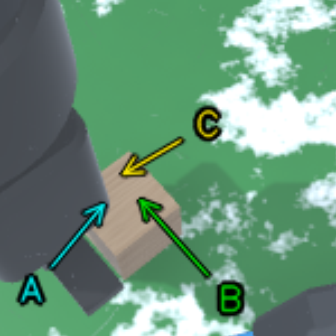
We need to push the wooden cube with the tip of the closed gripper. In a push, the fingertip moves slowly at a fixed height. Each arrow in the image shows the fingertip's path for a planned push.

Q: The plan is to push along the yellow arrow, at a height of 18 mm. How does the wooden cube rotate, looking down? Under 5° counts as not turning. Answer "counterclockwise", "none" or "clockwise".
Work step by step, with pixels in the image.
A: The push goes from [180, 140] to [123, 173].
In the image, it goes mostly left.
The center of mass is at [126, 217].
The push's line passes above the center of mass.
Pushing left, above the center of mass, turns it counterclockwise.
Answer: counterclockwise
